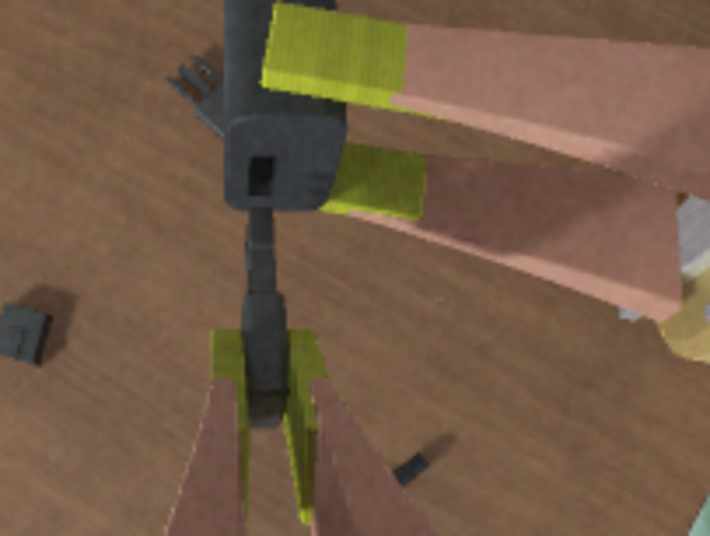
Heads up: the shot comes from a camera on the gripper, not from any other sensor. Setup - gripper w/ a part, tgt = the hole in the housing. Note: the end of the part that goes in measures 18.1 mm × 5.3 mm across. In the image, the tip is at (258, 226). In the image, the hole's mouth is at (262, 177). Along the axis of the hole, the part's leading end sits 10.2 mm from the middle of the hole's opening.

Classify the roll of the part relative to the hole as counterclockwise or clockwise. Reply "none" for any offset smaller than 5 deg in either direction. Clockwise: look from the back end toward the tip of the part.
none

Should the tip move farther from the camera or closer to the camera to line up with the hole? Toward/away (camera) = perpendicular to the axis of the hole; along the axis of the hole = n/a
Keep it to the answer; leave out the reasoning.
closer

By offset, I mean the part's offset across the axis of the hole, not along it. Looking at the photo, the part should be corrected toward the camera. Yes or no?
Yes

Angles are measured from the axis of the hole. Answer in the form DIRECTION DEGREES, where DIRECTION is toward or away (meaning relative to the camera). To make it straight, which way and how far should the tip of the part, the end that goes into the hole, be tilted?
toward 7

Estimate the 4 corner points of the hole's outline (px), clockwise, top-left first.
(250, 155), (279, 156), (273, 197), (246, 196)

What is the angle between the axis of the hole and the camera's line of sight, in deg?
62

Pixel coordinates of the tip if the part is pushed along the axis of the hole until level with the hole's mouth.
(257, 184)

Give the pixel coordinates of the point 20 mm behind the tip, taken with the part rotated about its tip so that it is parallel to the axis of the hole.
(260, 314)

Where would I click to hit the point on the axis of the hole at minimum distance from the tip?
(263, 220)

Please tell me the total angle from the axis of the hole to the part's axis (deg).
7
